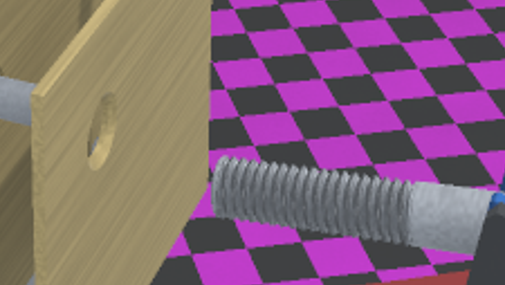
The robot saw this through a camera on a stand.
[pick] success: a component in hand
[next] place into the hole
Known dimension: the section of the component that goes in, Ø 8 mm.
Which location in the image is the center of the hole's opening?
(102, 130)
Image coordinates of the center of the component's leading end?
(219, 186)
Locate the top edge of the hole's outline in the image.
(109, 98)
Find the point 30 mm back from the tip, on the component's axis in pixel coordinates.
(462, 220)
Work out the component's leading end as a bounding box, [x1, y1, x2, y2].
[210, 155, 228, 217]
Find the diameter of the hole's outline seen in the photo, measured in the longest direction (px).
66 px
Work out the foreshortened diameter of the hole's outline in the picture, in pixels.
21 px
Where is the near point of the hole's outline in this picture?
(92, 128)
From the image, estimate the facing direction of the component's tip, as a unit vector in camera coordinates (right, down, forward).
[-0.90, -0.03, 0.44]
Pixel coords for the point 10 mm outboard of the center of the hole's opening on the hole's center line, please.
(177, 148)
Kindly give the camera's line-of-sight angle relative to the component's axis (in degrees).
73°
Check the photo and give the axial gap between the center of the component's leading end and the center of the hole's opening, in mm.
14 mm
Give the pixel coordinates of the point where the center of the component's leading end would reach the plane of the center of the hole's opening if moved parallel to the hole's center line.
(112, 159)
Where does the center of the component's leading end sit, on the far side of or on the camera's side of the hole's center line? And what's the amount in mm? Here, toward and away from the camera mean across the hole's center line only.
far side, 7 mm
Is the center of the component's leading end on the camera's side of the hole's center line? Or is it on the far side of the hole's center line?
far side
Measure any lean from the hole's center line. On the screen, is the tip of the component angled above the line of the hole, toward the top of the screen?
No
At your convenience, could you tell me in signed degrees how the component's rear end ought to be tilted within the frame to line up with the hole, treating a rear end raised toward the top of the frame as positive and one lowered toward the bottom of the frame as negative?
-6°
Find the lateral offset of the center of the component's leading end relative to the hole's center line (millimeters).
7 mm
